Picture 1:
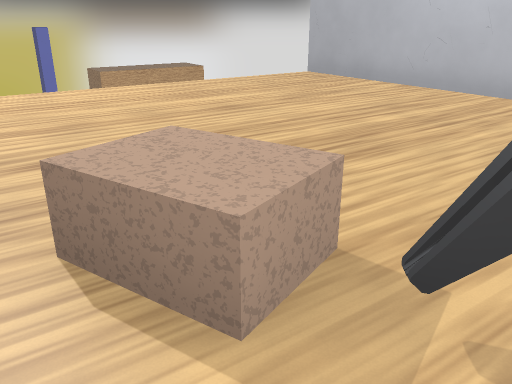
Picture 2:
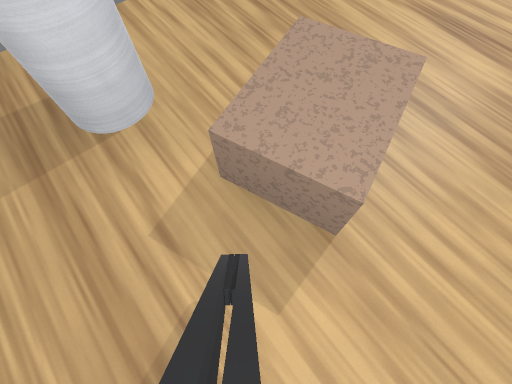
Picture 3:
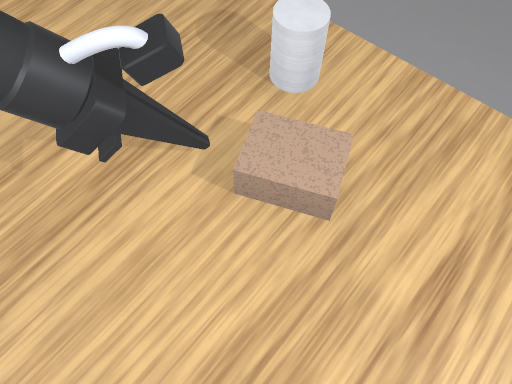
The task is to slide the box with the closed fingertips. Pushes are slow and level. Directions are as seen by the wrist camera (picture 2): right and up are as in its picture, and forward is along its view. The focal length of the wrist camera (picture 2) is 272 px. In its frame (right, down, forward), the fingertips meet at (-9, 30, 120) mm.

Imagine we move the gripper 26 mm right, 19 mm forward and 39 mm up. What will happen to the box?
It slides along with almost no turn.

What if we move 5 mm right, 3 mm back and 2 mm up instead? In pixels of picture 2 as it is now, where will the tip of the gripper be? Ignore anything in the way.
(245, 256)

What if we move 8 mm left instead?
(217, 260)
